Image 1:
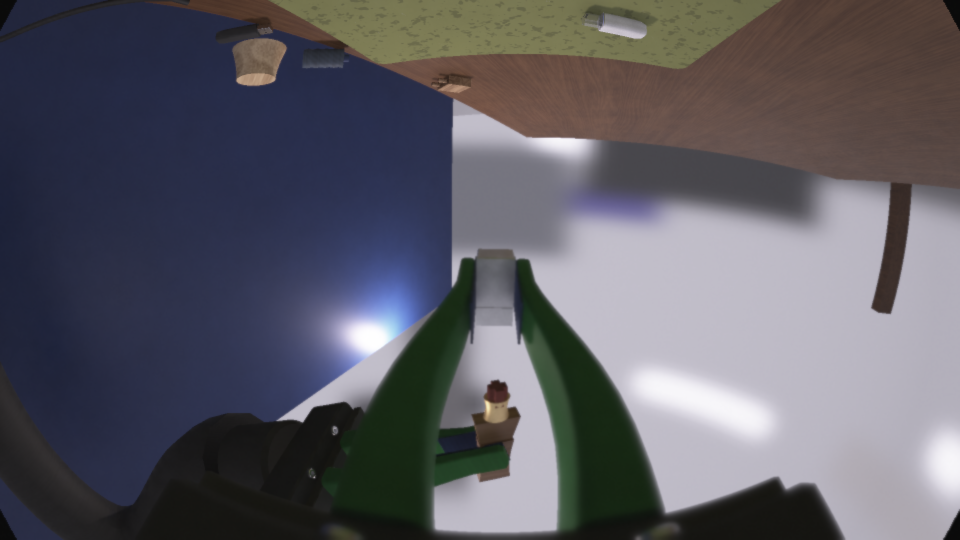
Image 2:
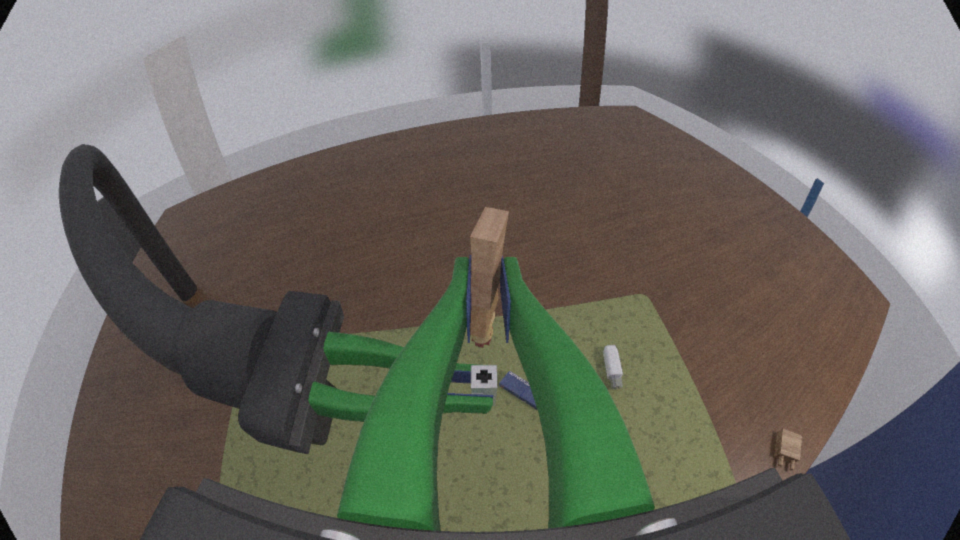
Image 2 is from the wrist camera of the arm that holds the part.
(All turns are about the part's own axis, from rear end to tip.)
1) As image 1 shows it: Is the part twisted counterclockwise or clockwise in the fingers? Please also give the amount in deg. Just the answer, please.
16° counterclockwise

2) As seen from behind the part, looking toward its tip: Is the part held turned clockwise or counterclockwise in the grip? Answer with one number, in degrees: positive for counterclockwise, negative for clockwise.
-16

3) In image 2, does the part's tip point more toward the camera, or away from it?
Away
